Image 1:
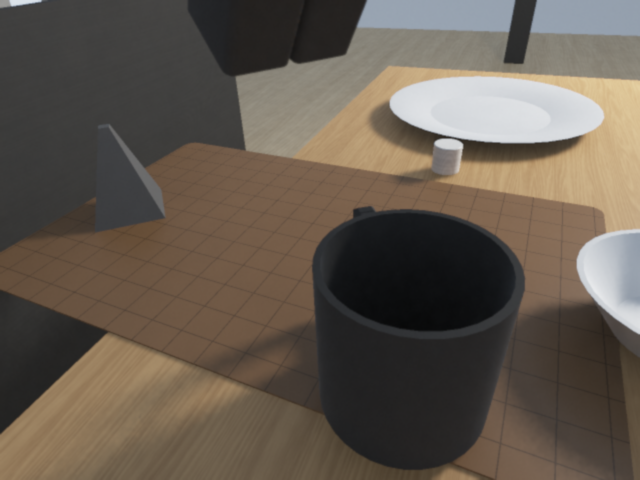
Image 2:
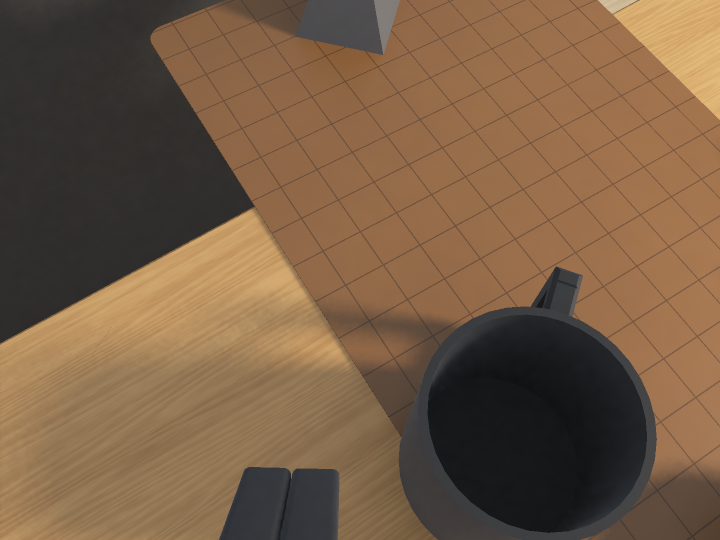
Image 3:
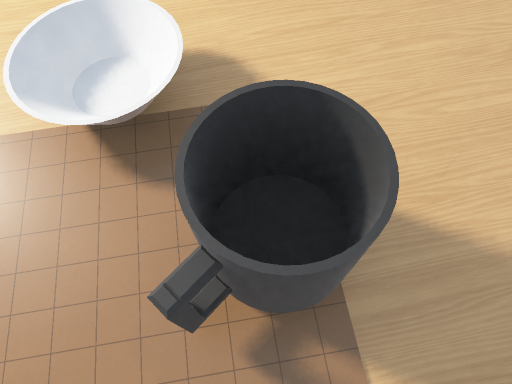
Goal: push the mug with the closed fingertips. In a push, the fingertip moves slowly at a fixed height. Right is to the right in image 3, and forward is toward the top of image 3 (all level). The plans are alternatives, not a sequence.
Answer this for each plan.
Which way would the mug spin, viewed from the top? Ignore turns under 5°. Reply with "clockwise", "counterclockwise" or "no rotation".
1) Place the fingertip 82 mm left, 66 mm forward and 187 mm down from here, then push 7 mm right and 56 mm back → clockwise
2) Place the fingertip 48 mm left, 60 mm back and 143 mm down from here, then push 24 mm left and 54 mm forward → counterclockwise
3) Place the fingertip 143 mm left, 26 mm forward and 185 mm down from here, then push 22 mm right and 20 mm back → no rotation
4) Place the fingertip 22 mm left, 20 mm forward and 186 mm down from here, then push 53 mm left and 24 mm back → no rotation
